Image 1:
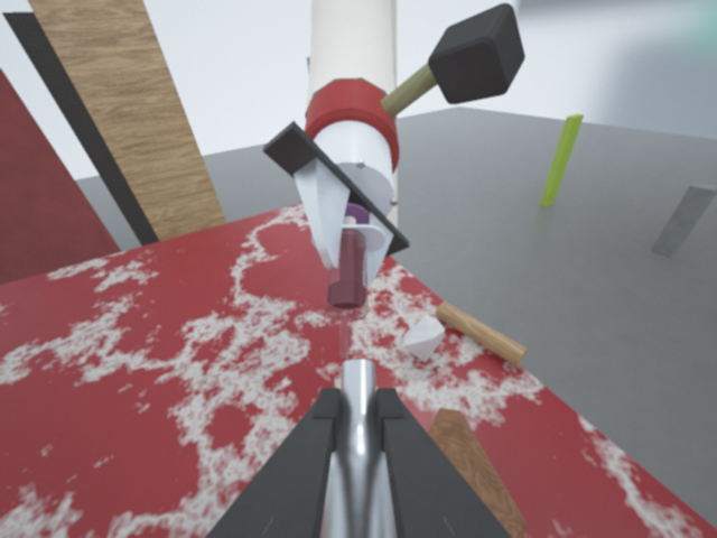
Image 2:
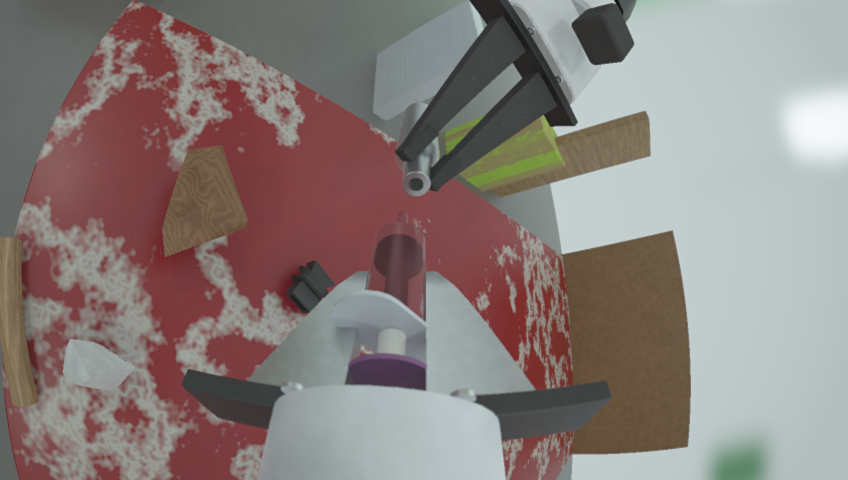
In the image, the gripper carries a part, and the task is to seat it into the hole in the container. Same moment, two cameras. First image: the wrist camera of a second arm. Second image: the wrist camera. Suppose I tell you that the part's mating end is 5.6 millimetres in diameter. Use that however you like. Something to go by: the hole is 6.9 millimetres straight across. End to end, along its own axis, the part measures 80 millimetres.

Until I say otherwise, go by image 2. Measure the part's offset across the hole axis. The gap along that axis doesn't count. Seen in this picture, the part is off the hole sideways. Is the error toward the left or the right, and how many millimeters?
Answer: Toward the left, 4.9 mm
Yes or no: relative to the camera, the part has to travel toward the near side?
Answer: Yes
